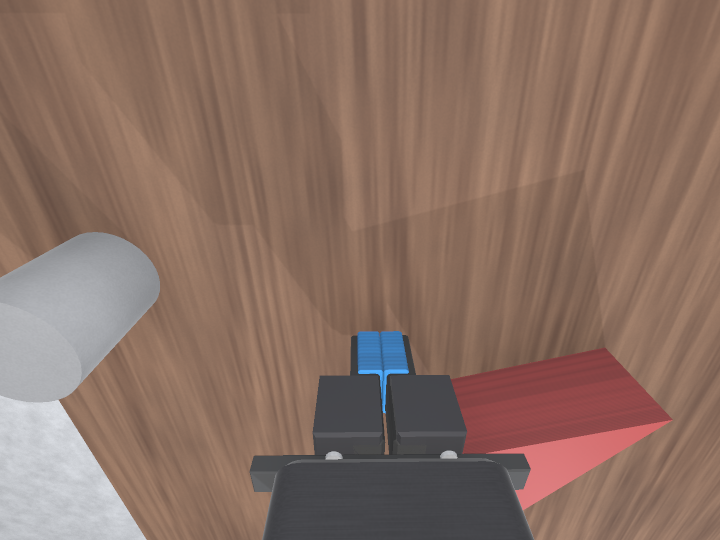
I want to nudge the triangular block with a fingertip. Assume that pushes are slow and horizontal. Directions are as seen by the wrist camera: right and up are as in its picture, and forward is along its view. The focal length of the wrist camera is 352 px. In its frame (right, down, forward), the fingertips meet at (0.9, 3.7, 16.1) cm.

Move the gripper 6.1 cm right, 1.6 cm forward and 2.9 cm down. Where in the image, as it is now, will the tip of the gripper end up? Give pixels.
(498, 402)

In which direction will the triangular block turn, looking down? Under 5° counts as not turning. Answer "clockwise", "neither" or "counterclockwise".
counterclockwise
